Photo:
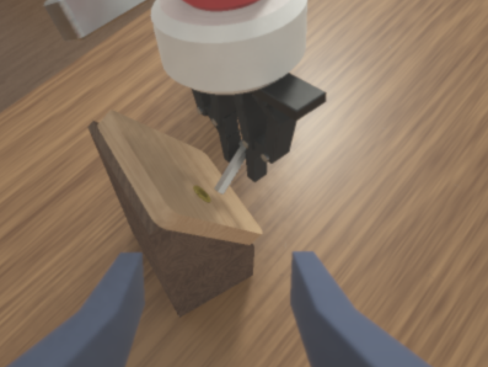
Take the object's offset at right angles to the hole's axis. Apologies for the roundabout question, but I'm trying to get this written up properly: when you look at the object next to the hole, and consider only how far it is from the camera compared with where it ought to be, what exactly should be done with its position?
Move it closer to the camera
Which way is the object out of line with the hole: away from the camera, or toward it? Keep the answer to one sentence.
It is out of line away from the camera.
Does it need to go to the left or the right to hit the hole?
left
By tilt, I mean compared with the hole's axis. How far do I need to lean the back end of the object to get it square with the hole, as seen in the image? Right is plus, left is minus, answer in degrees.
12°
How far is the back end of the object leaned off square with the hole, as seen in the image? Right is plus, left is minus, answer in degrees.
-12°
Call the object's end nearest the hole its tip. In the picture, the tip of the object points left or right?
right
